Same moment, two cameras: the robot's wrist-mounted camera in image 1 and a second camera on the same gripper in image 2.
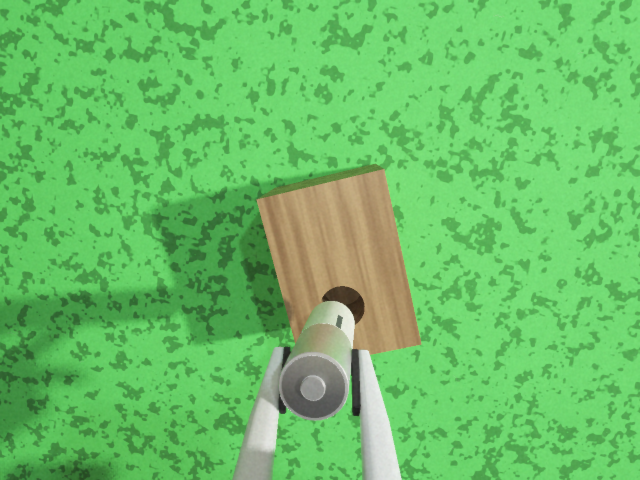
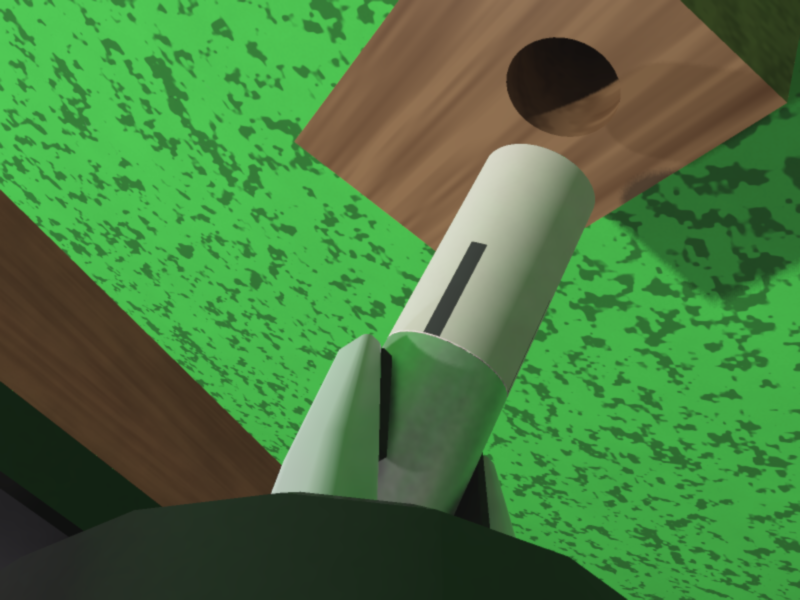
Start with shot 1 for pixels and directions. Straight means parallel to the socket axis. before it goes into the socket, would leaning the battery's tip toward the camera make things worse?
no
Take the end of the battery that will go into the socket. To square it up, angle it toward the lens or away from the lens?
Toward the lens
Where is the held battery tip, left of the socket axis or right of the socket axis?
left
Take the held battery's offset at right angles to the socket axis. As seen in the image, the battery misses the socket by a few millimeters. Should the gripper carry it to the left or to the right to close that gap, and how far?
To the right, 4.2 mm
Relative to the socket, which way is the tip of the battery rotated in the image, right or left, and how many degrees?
Right, 3 degrees
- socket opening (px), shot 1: [342, 307]
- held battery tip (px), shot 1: [331, 323]
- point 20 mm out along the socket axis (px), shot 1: [342, 325]
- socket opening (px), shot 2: [561, 89]
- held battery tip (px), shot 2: [539, 185]
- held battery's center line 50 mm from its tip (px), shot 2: [398, 464]
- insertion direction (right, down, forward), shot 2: [0.39, -0.74, 0.55]
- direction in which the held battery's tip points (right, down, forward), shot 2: [0.44, -0.78, 0.44]
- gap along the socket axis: 20.0 mm
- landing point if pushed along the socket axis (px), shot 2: [572, 109]
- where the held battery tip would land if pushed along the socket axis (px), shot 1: [332, 306]
